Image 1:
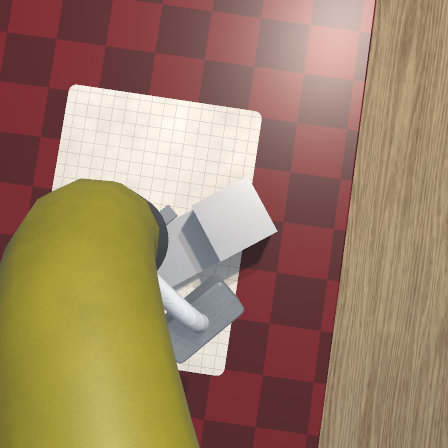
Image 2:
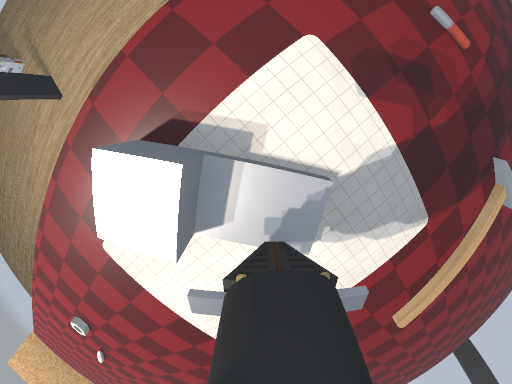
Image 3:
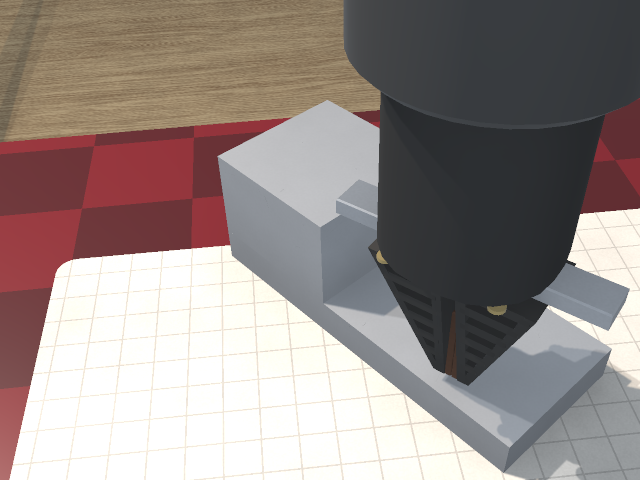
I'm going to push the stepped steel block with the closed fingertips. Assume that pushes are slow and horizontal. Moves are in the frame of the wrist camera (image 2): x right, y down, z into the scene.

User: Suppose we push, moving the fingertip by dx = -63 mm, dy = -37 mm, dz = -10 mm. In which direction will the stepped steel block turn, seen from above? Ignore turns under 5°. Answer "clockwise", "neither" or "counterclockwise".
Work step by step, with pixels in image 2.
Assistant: The push goes from (274, 244) to (179, 191).
In image 2, it goes mostly left.
The center of mass is at (183, 196).
The push's line passes through the center of mass.
Pushing left, through the center of mass, slides it with almost no turn.
Answer: neither

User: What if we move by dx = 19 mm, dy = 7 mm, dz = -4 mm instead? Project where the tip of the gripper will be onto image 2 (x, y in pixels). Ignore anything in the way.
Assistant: (302, 254)

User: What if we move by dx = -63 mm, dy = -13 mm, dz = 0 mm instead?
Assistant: (184, 224)
